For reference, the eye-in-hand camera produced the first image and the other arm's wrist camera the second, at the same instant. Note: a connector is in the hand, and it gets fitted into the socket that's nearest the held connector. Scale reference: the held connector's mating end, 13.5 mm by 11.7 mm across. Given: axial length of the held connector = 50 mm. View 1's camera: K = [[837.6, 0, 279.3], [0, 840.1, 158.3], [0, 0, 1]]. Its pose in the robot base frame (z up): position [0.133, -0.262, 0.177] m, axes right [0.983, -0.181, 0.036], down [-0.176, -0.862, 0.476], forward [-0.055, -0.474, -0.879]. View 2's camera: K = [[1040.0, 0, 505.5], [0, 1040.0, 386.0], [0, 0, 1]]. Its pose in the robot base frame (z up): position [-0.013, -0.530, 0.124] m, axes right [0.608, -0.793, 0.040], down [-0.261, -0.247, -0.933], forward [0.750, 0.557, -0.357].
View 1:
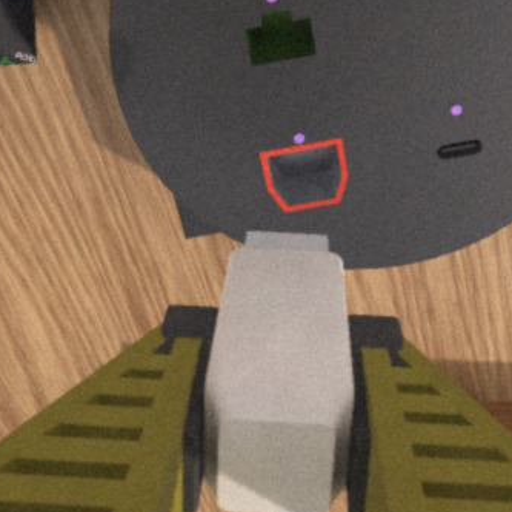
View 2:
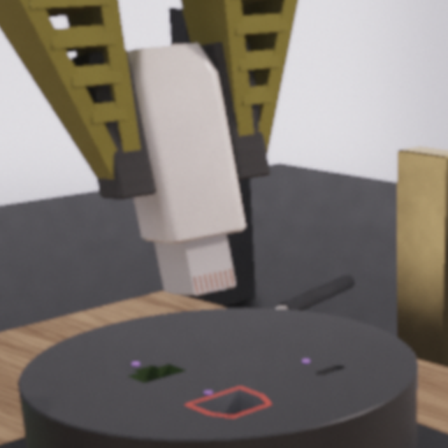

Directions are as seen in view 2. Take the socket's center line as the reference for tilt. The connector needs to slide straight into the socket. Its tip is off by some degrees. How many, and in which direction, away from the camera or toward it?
6 degrees, toward the camera.

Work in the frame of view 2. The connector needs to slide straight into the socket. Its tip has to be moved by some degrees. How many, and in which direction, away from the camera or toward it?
6 degrees, away from the camera.

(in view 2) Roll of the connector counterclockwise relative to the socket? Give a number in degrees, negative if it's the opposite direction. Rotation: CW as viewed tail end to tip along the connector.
-13

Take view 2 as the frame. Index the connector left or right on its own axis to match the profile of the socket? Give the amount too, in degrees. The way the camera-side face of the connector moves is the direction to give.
13° right

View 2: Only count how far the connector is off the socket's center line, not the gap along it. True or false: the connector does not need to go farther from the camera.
False

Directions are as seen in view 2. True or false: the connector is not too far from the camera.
True

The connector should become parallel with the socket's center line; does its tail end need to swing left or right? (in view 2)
Right
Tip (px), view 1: (285, 263)
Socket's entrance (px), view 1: (306, 176)
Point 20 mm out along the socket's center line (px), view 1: (313, 232)
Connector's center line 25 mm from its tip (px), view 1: (281, 345)
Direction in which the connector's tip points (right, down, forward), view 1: [0.03, -0.35, 0.94]
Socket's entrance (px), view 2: (232, 403)
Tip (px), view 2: (204, 288)
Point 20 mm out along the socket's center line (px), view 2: (227, 321)
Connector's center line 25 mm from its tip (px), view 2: (182, 173)
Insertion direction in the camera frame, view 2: [-0.04, 0.93, 0.36]
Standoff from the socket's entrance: 29 mm
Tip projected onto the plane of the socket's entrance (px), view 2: (212, 409)
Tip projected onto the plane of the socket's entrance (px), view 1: (279, 179)
